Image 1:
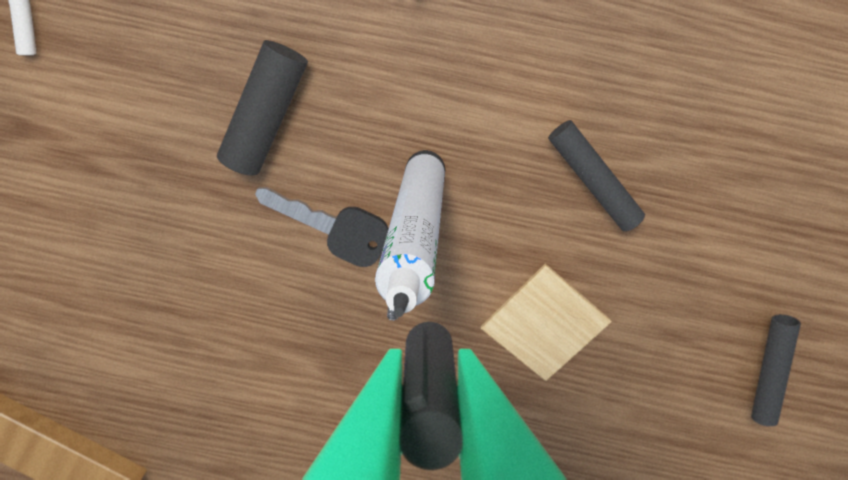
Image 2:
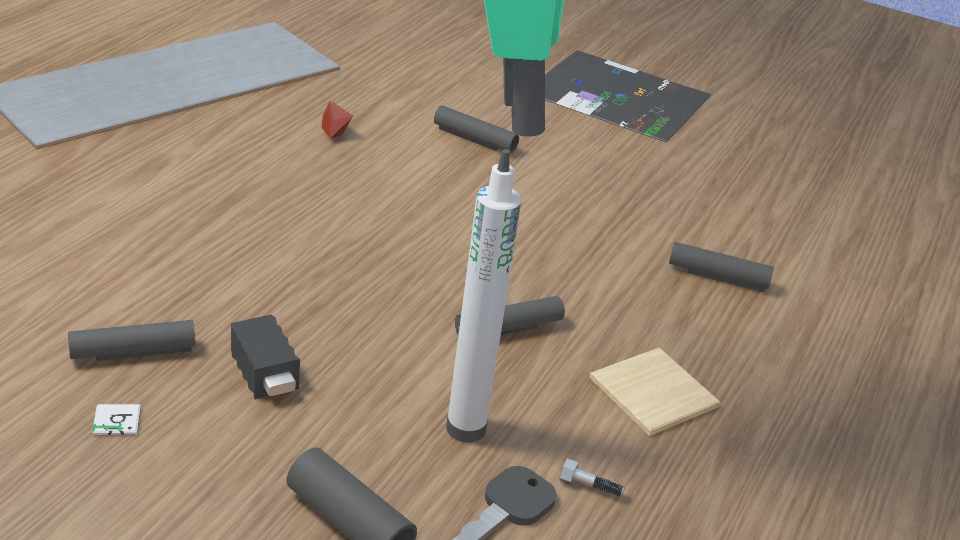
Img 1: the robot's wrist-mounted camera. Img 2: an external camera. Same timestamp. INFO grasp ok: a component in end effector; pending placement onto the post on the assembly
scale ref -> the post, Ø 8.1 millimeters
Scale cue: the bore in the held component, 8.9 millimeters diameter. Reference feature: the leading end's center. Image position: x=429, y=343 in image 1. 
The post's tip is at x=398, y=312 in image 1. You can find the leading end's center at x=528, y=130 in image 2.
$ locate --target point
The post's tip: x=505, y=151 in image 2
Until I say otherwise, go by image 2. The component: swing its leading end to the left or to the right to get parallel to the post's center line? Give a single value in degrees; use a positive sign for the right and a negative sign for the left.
-9

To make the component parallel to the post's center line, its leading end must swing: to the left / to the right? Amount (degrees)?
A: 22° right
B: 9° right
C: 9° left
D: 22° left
C

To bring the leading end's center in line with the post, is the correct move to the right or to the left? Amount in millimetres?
6 mm left

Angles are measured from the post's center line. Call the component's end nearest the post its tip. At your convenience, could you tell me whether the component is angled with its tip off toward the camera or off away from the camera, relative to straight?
Toward

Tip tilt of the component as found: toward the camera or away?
As found, the tip is tilted 5° toward the camera.

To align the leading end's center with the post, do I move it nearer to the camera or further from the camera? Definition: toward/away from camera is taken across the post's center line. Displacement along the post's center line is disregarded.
nearer

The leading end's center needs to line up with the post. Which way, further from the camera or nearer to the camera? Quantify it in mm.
6 mm nearer

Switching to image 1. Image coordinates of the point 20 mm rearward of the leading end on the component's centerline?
x=429, y=377

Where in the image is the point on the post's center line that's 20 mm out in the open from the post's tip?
x=390, y=356

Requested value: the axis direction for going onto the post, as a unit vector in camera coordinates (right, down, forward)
[0.05, -0.36, 0.93]

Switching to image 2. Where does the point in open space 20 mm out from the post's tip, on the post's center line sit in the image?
x=513, y=95

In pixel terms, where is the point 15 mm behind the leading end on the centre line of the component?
x=528, y=86

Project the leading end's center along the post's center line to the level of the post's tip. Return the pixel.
x=526, y=144

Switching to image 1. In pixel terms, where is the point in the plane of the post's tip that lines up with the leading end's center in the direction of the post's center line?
x=430, y=332

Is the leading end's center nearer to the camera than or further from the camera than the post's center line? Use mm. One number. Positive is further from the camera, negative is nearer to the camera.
4

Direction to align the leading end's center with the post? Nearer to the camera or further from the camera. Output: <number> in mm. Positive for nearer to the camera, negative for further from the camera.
4
